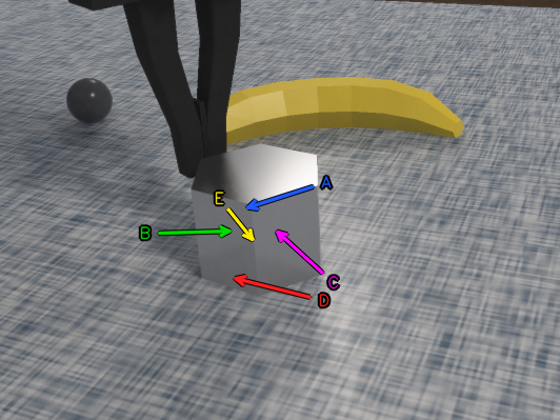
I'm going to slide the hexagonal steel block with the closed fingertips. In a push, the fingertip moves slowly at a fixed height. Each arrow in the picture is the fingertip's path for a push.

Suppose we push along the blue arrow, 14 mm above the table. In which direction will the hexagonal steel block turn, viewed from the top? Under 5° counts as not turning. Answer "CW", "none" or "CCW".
CCW

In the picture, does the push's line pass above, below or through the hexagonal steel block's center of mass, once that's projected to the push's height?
Above it

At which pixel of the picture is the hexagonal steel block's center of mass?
[259, 216]

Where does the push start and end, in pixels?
From [312, 186] to [248, 207]
